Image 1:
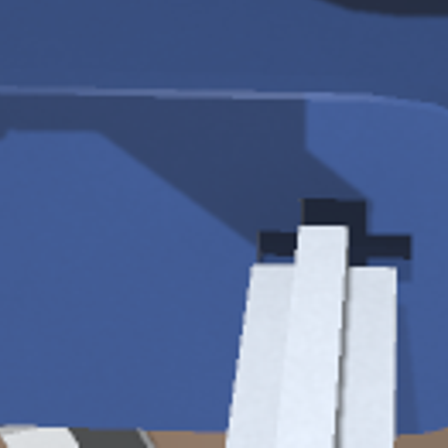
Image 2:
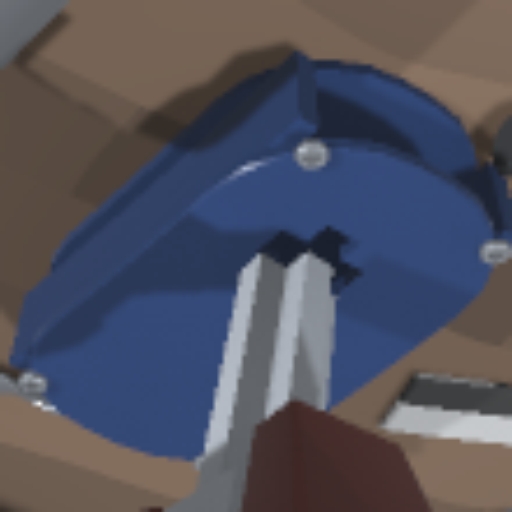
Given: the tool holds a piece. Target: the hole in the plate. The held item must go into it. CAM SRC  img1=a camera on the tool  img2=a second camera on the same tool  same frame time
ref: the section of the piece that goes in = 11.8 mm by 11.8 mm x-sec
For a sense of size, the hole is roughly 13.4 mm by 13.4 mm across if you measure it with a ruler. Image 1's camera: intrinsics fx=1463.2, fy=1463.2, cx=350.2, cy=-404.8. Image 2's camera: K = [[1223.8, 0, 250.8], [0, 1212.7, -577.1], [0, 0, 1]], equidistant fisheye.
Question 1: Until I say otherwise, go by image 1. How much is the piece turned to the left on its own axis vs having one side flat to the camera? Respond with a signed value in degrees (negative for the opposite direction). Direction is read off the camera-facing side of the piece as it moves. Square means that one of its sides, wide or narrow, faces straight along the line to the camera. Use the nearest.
5

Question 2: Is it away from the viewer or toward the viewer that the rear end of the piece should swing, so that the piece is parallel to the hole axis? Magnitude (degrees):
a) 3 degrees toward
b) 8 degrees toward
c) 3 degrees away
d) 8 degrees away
d

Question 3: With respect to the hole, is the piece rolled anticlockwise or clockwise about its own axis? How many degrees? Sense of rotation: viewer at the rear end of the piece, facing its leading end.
0 degrees

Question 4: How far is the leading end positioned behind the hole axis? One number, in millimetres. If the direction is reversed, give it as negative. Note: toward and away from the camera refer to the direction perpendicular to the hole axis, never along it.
-3.1

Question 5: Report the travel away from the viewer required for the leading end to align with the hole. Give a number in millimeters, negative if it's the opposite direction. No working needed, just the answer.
3.1
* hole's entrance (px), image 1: (334, 256)
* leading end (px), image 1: (324, 285)
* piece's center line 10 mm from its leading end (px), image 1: (316, 383)
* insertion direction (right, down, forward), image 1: [0.04, -0.41, 0.91]
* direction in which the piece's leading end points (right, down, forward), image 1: [0.04, -0.29, 0.96]
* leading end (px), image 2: (289, 284)
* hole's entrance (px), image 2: (310, 262)
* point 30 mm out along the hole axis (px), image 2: (317, 435)
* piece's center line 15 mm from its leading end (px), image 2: (277, 362)
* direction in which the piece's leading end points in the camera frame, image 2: [0.11, 0.00, 0.99]
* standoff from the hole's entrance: 5.7 mm
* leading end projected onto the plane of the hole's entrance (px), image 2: (288, 254)
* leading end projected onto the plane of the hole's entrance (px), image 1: (328, 229)

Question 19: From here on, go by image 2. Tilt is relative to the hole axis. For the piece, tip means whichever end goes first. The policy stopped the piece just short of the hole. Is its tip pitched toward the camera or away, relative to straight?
Its tip is pitched away from the camera.
